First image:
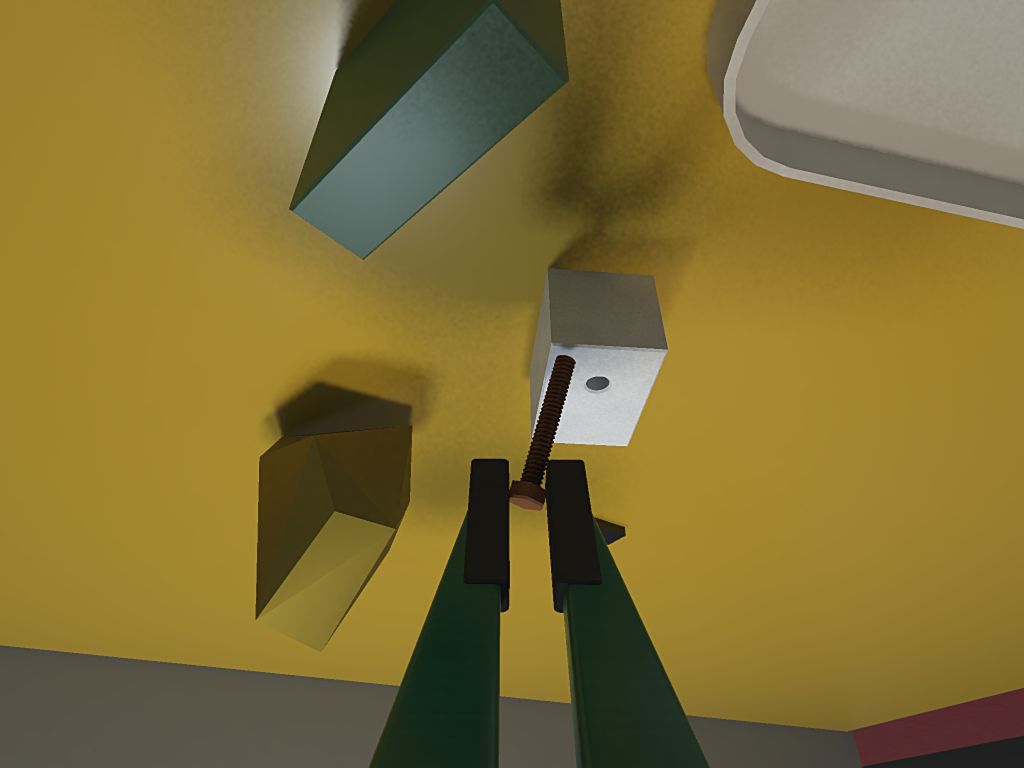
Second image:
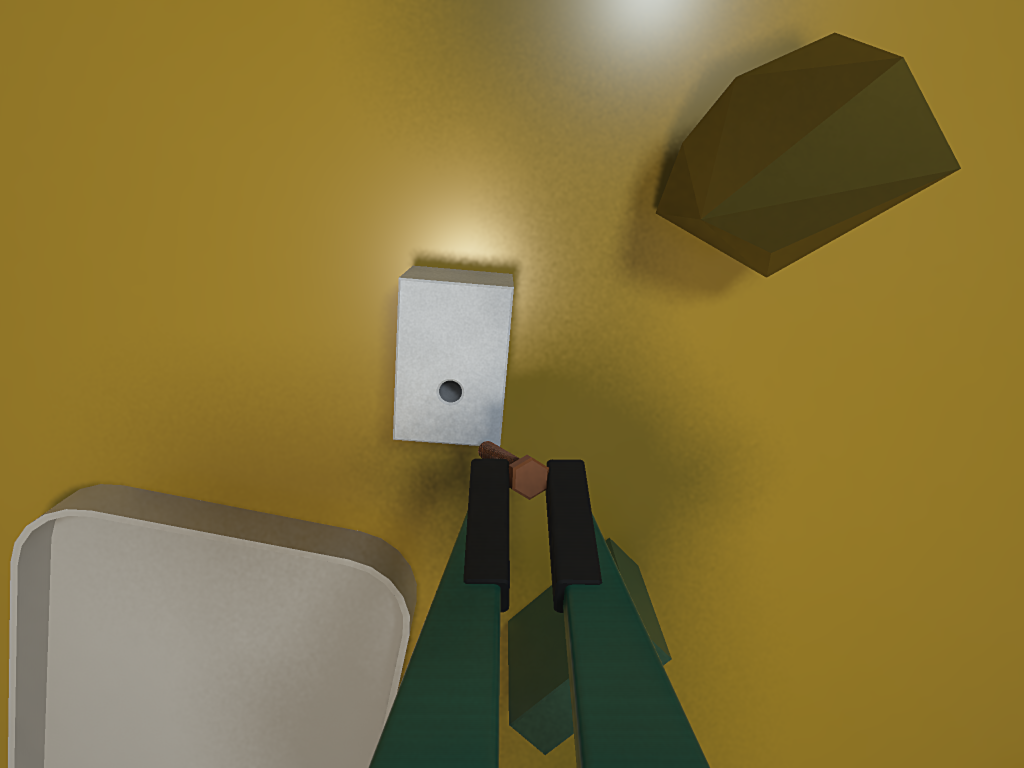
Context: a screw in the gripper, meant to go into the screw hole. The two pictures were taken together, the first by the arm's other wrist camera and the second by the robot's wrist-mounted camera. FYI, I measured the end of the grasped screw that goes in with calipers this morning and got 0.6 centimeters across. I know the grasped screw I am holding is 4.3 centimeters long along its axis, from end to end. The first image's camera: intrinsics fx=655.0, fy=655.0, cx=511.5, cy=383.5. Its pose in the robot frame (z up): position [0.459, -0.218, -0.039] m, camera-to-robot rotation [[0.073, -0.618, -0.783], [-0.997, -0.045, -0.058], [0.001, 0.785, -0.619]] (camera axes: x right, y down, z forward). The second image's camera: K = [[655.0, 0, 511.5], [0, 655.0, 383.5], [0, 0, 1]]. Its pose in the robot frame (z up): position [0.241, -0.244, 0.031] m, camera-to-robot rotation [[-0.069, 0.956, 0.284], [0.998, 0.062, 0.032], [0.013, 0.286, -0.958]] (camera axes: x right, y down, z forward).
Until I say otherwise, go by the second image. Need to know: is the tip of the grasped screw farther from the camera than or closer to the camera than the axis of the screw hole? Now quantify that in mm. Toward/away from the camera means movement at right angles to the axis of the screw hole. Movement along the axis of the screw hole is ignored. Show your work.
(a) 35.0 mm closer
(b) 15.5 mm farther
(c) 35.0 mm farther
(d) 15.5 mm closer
The second image: tip at [487, 450], screw hole at [450, 392]
The first image: tip at [566, 359], screw hole at [597, 385]
Let g be the gap along the axis, d the offset away from the second image's camera, and s the offset to the right in the second image
s ≈ 13.9 mm
In the second image it looks 14.6 mm out along the axis: 0.31 g + 0.95 d - 0.11 s = 14.6
In the first image it looks -8.1 mm out along the axis: 0.79 g - 0.58 d - 0.2 s = -8.1
Solving: g = 4.6 mm, d = 15.5 mm
=> b
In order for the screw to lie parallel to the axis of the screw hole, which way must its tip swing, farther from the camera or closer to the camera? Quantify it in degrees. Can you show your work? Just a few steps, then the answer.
Tip at [487, 450]
30 mm back along its center line: [515, 468]
If it were straight, that would be at [484, 492]
The difference has a component of 25.4 px closer to the camera
At about 3.43 px/mm, that's 25.4 / 3.43 = 7.4 mm
Its tail end leans asin(7.4 / 30) = 14° that way, so its tip points farther from the camera
=> 14° closer
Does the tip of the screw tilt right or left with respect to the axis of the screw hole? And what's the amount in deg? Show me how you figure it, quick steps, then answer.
Tip at [487, 450]
30 mm back along its center line: [515, 468]
If it were straight, that would be at [484, 492]
The difference has a component of 27.1 px right
At about 3.73 px/mm, that's 27.1 / 3.73 = 7.3 mm
Its tail end leans asin(7.3 / 30) = 14° that way, so its tip points left
=> 14° left
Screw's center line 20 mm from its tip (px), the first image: [548, 422]
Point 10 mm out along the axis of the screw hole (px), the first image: [600, 411]
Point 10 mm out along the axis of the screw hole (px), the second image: [447, 402]
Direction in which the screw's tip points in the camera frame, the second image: [-0.29, -0.07, 0.95]
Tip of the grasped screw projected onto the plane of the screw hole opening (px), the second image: [487, 444]
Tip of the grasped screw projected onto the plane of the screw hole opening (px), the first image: [565, 347]
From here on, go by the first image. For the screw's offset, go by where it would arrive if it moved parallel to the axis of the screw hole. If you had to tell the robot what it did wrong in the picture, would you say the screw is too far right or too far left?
I'd say it's too far left.
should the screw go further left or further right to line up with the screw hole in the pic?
further right
